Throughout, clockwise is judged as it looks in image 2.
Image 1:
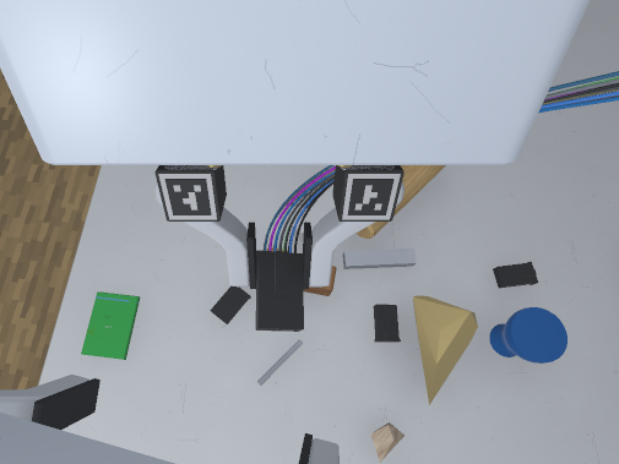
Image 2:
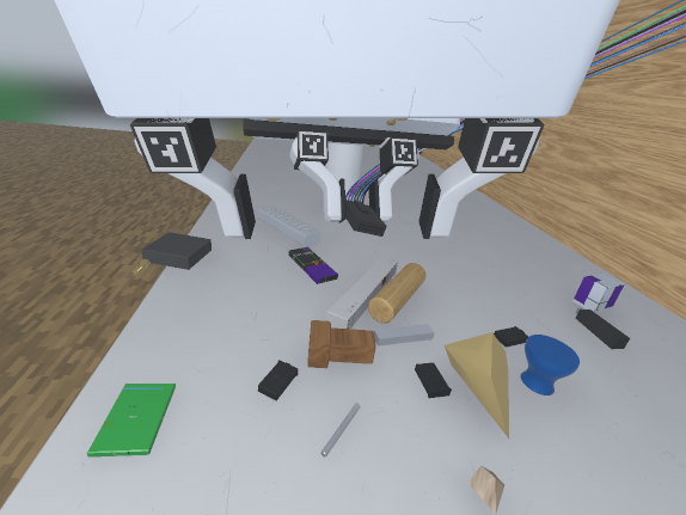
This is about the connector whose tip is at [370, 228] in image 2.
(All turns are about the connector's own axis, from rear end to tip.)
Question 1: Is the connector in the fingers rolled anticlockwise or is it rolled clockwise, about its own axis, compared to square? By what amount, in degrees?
Clockwise, 12 degrees

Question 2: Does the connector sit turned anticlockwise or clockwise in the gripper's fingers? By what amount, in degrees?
Clockwise, 12 degrees
